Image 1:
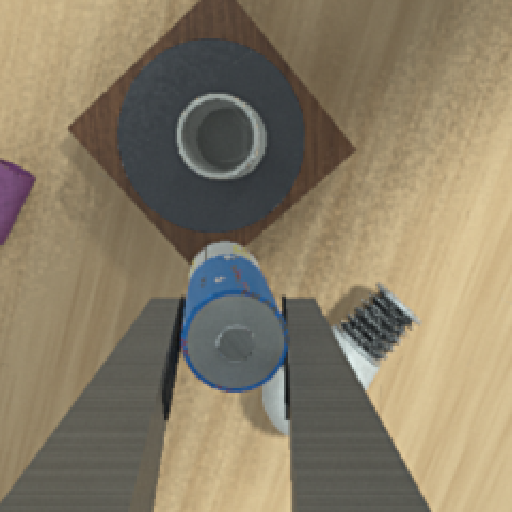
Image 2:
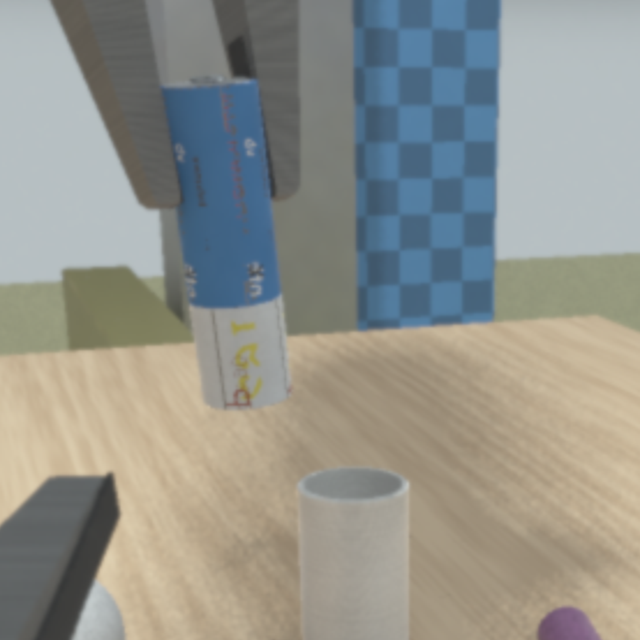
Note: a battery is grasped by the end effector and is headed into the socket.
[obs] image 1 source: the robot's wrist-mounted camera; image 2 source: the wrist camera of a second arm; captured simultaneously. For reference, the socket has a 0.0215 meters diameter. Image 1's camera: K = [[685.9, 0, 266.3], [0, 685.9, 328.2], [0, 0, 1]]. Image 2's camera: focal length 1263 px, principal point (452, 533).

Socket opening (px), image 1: (217, 136)
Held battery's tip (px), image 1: (225, 277)
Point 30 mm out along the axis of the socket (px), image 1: (209, 134)
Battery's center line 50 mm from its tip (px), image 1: (231, 318)
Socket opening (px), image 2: (353, 483)
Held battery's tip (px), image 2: (248, 397)
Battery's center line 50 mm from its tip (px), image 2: (220, 178)
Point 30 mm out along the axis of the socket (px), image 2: (350, 346)
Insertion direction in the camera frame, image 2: [-0.01, 0.94, 0.35]
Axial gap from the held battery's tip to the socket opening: 11.1 mm
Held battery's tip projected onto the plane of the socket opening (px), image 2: (250, 442)
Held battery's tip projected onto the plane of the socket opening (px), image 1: (227, 271)
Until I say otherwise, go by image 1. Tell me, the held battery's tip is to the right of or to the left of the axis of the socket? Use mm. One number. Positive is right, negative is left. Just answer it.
2.2
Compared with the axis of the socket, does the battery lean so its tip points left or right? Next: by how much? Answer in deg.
Left, 5°
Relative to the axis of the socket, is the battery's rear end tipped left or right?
Right
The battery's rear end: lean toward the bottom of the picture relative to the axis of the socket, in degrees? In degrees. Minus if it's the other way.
0
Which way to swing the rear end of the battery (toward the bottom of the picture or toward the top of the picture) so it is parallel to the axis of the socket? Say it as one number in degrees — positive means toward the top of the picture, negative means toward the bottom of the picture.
0
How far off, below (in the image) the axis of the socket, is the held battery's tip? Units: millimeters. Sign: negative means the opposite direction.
40.0
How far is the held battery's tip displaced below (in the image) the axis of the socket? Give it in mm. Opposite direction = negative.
40.0
